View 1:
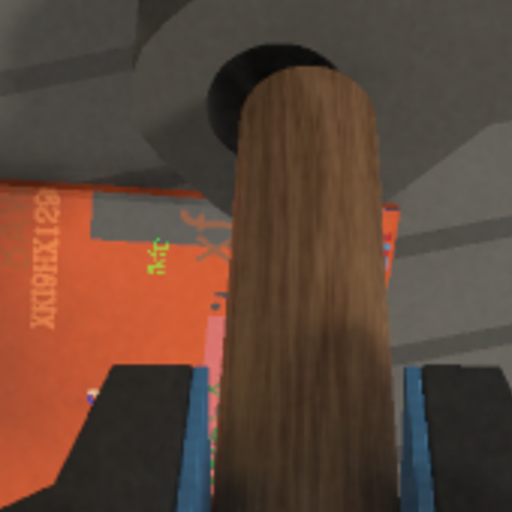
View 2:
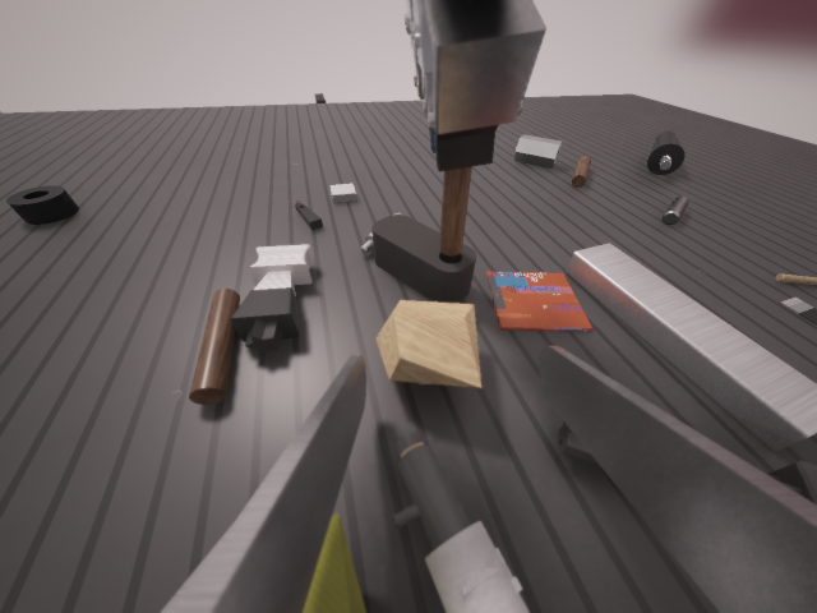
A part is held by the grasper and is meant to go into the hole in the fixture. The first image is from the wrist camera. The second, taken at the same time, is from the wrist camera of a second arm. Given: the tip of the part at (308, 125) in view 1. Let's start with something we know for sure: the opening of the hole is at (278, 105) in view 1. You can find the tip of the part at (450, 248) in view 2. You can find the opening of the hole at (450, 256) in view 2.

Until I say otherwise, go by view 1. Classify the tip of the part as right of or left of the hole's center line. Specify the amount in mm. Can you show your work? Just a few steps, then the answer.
Tip at (308, 125), hole at (278, 105)
Gap along the axis ≈ 3.4 mm
Pushed straight in, it lands at (306, 106)
Its miss has a component of 28.6 px right
Scale that way ≈ 10.64 px/mm
Offset = 28.6 / 10.64 = 2.7 mm
Answer: 2.7 mm right
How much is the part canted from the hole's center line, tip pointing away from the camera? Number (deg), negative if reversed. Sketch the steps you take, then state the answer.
Tip at (308, 125)
30 mm back along its center line: (306, 321)
If it were straight, that would be at (323, 331)
The difference has a component of 11.2 px towards the camera
At about 10.22 px/mm, that's 11.2 / 10.22 = 1.1 mm
Its back end leans asin(1.1 / 30) = 2° that way, so its tip points away from the camera
Answer: +2
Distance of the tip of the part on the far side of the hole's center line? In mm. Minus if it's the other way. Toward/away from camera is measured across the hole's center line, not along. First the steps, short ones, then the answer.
View 1: tip at (308, 125), hole at (278, 105)
View 2: tip at (450, 248), hole at (450, 256)
Let g be the gap along the axis, d the offset away from view 1's camera, and s the offset to the right in view 1
s ≈ 2.7 mm
In view 1 it looks 2.0 mm out along the axis: 0.52 g + 0.85 d - 0.01 s = 2.0
In view 2 it looks 4.3 mm out along the axis: 0.81 g + 0.17 d + 0.55 s = 4.3
Solving: g = 3.4 mm, d = 0.3 mm
Answer: +0.3
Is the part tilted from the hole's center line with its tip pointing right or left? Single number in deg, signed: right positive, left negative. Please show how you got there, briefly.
Tip at (308, 125)
30 mm back along its center line: (306, 321)
If it were straight, that would be at (323, 331)
The difference has a component of 16.1 px left
At about 12.94 px/mm, that's 16.1 / 12.94 = 1.2 mm
Its back end leans asin(1.2 / 30) = 2° that way, so its tip points right
Answer: +2
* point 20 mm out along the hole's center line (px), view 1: (284, 229)
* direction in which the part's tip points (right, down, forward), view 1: [-0.01, -0.46, 0.89]
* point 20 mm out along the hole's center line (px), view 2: (454, 225)
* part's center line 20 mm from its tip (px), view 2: (453, 217)
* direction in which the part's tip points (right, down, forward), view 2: [-0.01, 0.68, 0.73]
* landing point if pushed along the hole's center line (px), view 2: (450, 253)
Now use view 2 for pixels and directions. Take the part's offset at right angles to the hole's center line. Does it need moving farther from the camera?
No.
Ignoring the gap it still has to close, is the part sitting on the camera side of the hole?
No
